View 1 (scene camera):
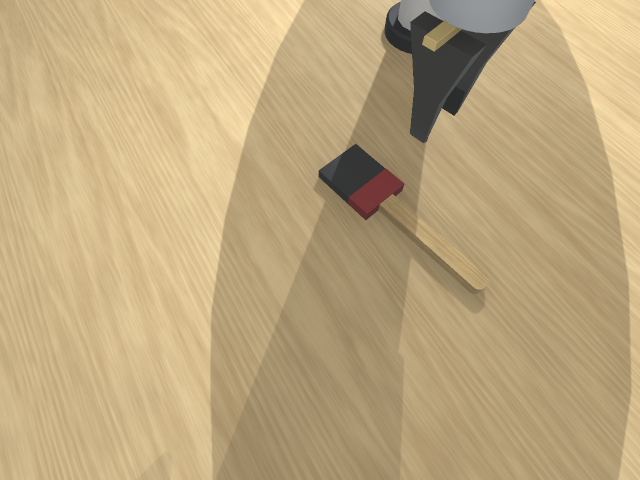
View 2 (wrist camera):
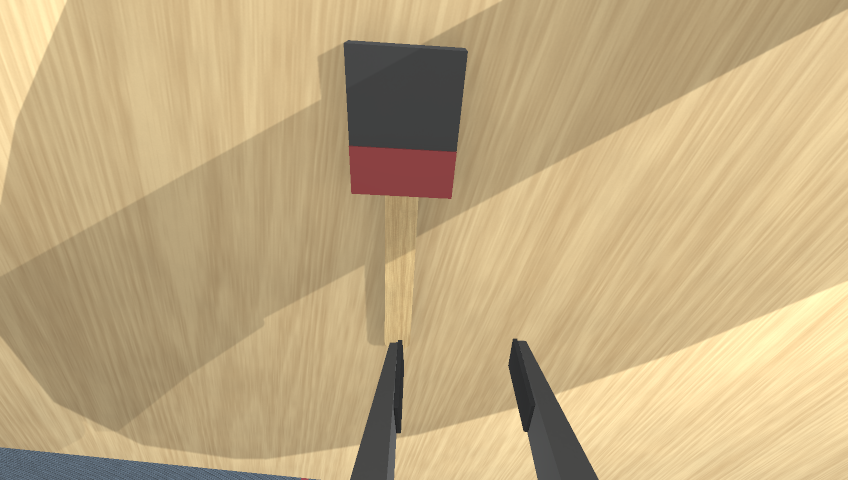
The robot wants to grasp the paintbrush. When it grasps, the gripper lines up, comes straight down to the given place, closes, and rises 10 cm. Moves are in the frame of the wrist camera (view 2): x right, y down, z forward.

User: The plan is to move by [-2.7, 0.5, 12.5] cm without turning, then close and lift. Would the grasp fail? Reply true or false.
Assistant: false

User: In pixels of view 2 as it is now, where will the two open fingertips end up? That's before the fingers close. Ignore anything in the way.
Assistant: [373, 303] and [426, 303]

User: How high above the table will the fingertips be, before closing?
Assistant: 0.6 cm

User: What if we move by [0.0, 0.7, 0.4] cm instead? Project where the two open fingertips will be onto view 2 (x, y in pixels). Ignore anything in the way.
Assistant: [404, 368] and [507, 367]

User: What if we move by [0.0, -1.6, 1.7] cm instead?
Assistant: [405, 297] and [499, 296]

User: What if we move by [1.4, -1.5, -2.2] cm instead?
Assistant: [448, 323] and [579, 321]

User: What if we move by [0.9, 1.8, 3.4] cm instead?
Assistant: [428, 370] and [512, 369]
